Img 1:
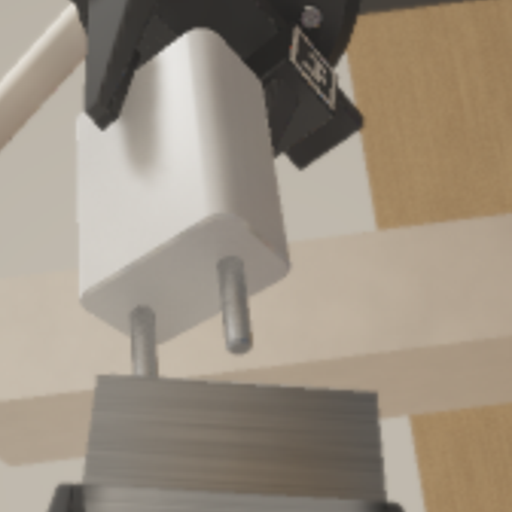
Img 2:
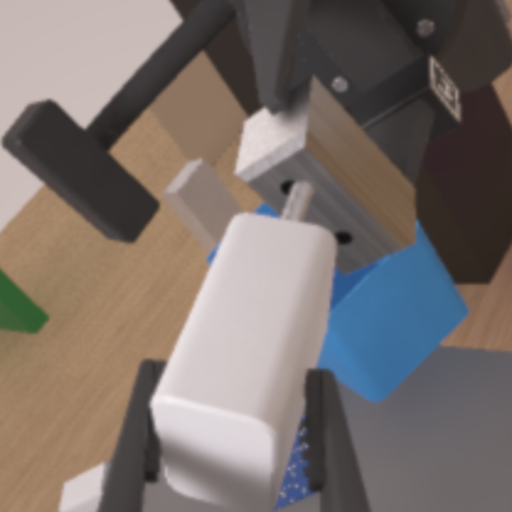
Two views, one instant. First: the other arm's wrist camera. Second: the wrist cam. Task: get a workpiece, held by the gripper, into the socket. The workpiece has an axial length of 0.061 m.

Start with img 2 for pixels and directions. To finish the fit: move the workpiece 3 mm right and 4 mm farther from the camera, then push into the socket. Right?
Not yet. Swing the workpiece's tail end 9 degrees right, pivoting on its tip. Twist it 41 degrees counterclockwise, as seen from its tail end. Then make that move, and slide it straight in.

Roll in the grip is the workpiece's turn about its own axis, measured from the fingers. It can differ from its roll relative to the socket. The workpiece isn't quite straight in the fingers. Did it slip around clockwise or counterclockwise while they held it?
It slipped around counterclockwise, 6 degrees.

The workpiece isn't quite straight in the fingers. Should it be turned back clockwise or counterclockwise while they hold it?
It should be turned back clockwise, 6 degrees.

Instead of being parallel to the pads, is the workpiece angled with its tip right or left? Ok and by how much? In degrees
right, 16 degrees

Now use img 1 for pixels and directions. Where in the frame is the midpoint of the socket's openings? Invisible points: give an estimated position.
[221, 407]

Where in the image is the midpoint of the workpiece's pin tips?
[191, 373]

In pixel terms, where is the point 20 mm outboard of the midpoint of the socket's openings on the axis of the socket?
[224, 313]

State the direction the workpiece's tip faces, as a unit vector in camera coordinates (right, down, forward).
[0.08, 0.88, -0.47]

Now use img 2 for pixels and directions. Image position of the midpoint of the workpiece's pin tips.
[301, 221]

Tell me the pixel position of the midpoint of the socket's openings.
[317, 213]

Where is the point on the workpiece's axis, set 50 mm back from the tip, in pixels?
[234, 410]

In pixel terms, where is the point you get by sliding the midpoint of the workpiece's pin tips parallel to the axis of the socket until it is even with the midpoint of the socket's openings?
[304, 200]

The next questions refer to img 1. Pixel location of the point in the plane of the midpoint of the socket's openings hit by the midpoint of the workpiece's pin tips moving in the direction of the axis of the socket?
[189, 406]

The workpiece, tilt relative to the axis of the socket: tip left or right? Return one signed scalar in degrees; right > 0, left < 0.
+7

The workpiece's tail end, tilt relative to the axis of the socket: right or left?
left

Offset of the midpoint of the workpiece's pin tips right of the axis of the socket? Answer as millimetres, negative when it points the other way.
-5

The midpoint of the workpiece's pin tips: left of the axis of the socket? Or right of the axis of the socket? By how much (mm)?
left, 5 mm
